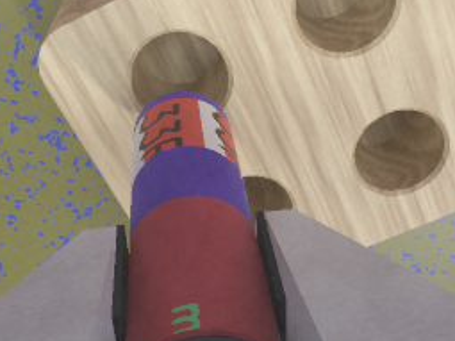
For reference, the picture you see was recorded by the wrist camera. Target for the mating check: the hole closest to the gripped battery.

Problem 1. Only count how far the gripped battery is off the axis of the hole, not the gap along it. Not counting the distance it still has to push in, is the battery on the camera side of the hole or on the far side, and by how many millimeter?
On the far side, 5 mm.
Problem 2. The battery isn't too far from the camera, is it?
Yes, it is.
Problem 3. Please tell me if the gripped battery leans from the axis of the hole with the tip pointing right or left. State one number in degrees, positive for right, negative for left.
-2
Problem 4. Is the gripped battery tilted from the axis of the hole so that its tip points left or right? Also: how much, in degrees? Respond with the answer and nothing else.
Left, 2°
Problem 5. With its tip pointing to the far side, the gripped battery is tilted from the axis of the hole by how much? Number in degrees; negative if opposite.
0
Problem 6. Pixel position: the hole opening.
(179, 81)
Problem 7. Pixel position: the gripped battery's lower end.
(182, 135)
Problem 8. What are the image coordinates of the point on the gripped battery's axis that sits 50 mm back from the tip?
(199, 306)
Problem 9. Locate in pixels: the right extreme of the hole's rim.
(228, 80)
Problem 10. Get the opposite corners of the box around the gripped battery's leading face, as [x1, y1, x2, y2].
[133, 90, 230, 178]
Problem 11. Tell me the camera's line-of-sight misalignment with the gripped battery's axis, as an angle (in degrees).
26°
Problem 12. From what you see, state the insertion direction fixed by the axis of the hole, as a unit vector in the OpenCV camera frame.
[-0.06, -0.53, 0.85]
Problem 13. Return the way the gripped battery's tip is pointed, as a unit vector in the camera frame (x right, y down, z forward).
[-0.09, -0.53, 0.84]
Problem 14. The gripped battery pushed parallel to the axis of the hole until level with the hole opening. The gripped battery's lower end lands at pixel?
(181, 106)
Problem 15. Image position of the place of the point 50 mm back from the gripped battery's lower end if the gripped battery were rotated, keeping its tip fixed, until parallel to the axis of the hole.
(187, 306)
